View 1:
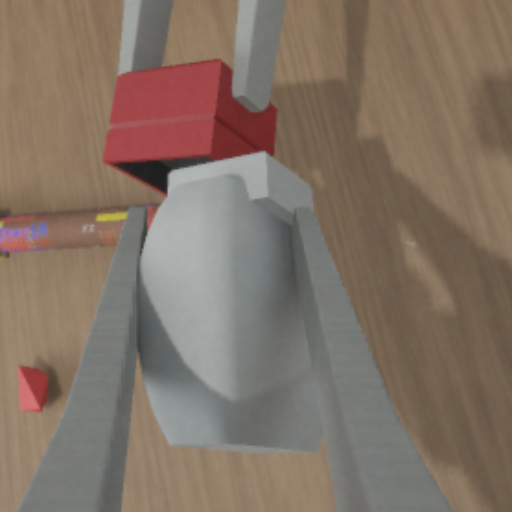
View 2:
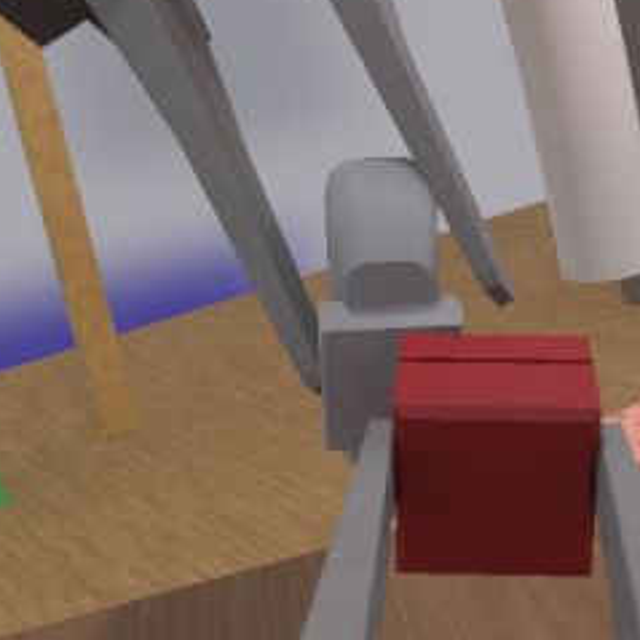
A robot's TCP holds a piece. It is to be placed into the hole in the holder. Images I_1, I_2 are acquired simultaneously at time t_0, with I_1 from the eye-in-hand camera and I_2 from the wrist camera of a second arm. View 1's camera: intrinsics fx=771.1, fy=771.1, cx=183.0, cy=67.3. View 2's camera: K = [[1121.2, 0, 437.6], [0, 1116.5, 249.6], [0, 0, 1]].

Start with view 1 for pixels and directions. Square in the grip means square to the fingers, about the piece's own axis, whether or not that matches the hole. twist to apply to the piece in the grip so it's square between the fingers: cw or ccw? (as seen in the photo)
cw

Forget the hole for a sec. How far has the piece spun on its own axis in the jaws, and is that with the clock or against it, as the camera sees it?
30.0 degrees against the clock

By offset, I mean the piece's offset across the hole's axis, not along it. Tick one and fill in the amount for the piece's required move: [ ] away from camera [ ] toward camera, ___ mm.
Away from camera, 11.8 mm

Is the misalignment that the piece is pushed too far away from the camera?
No

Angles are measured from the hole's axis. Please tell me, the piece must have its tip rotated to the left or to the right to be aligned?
To the right.

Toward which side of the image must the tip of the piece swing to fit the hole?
Right

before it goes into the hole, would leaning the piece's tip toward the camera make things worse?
no

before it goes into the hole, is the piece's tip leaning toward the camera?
no
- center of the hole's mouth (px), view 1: [187, 178]
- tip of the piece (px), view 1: [241, 177]
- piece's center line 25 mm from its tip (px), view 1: [244, 289]
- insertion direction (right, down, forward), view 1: [0.13, -0.90, 0.41]
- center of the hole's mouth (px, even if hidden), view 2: [493, 414]
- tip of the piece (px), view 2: [393, 389]
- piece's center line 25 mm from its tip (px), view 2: [385, 323]
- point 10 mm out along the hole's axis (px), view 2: [493, 384]
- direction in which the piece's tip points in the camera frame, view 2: [0.10, 0.38, -0.92]
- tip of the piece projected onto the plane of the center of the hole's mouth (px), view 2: [392, 394]
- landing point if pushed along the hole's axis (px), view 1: [242, 170]

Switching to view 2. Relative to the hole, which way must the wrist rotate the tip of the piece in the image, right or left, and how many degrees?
Left, 7.7 degrees

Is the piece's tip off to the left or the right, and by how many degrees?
The right, 7.7°
